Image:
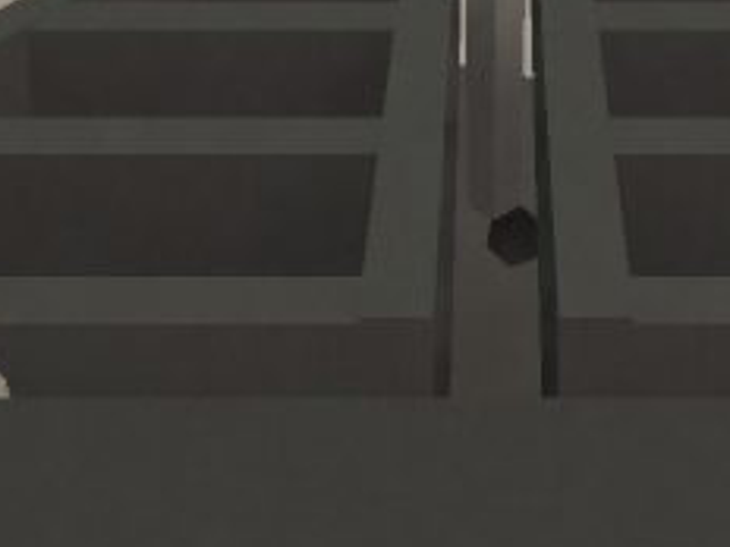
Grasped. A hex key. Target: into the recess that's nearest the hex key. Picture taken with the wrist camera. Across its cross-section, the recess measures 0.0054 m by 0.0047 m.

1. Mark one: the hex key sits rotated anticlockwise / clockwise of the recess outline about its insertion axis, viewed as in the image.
anticlockwise

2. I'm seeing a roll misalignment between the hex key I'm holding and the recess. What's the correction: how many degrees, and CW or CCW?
11° CW

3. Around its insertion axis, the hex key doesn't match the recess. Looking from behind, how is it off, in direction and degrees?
Counter-clockwise by 11°

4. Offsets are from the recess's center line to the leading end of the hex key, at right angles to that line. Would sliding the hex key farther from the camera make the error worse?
No

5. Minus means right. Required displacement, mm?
-2 mm
